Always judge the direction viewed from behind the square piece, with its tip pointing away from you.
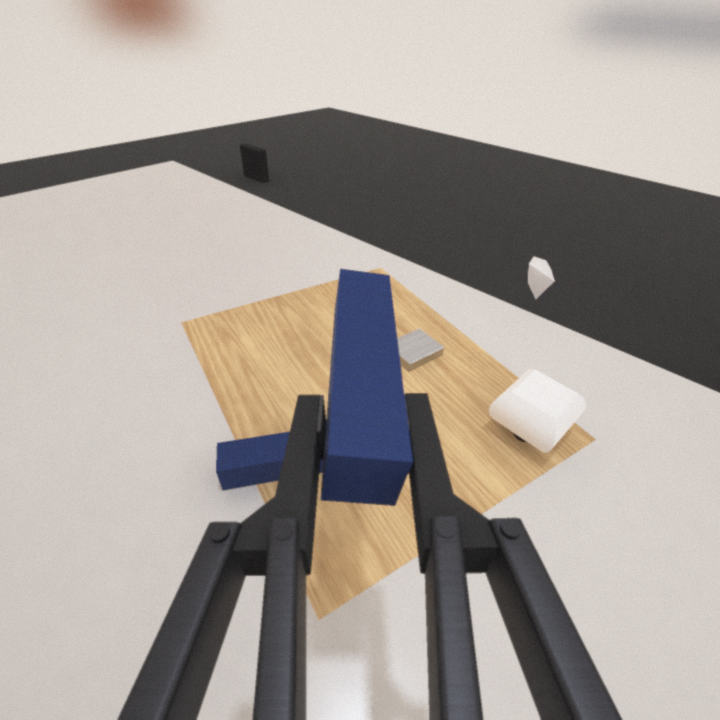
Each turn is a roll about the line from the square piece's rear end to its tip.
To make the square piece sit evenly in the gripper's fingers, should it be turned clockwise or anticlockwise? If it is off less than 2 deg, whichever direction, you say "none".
Anticlockwise
